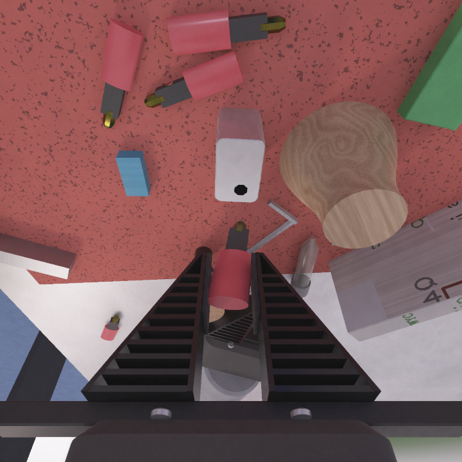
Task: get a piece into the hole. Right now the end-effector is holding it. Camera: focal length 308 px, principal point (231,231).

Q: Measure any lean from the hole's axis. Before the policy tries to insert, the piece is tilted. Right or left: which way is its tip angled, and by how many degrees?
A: Right, 6 degrees

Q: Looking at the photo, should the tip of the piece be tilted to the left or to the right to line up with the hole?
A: To the left.

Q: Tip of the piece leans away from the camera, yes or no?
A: Yes

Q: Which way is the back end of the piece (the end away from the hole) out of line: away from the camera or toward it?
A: Toward it

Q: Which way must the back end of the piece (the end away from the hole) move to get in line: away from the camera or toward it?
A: Away from the camera

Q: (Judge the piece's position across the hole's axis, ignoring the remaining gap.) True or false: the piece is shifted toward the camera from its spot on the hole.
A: False

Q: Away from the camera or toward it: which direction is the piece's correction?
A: Toward the camera.

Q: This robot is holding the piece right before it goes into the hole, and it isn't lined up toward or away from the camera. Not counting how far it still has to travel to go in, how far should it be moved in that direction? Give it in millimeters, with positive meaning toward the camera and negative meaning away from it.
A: +4.3 mm
